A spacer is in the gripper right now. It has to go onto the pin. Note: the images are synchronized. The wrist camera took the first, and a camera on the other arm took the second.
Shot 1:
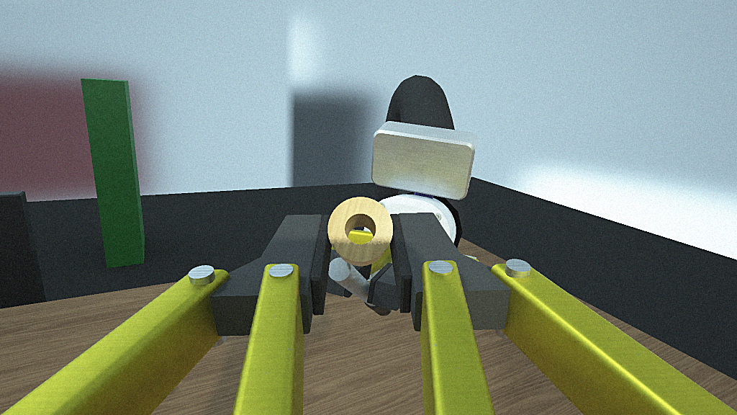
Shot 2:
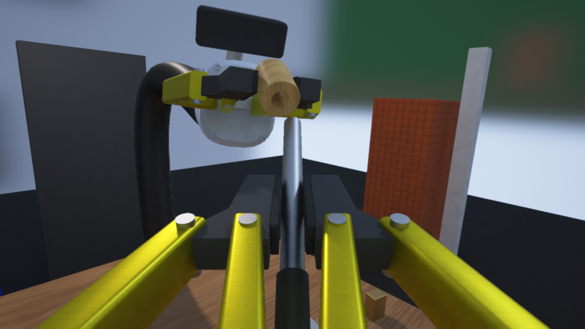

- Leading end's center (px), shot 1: (360, 239)
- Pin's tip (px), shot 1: (339, 269)
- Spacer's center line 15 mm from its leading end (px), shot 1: (360, 232)
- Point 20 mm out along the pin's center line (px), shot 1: (320, 252)
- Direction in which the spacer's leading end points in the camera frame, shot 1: [-0.02, 0.20, 0.98]
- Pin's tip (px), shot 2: (292, 123)
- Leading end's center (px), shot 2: (280, 99)
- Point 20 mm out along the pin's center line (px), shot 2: (292, 94)
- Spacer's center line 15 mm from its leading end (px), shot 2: (274, 82)
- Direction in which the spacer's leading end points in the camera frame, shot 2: [0.23, 0.65, -0.72]
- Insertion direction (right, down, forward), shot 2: [0.00, 0.75, -0.66]
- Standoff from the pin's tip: 2.8 mm
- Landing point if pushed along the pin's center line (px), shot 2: (280, 104)
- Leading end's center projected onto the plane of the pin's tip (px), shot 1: (362, 241)
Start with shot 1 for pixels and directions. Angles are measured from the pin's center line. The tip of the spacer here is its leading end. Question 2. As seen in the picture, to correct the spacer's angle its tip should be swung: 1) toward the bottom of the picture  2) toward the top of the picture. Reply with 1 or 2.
1
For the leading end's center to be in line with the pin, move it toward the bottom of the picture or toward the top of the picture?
Down
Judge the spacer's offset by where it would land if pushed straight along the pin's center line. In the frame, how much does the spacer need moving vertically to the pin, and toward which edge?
8.3 mm, toward the bottom edge
